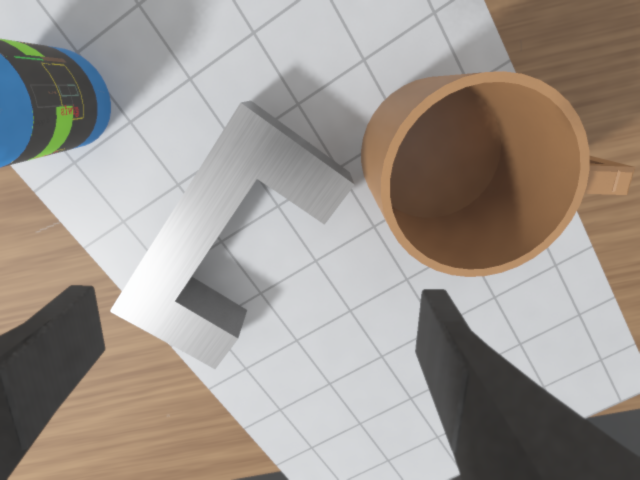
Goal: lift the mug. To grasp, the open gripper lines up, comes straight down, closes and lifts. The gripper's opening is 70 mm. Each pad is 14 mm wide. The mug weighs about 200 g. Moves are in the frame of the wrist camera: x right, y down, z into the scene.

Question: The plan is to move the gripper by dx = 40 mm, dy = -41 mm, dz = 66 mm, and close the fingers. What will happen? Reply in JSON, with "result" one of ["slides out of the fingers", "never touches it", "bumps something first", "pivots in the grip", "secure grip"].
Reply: {"result": "never touches it"}

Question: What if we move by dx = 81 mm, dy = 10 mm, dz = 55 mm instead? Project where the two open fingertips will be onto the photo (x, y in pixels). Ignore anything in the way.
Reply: (413, 317) and (611, 319)
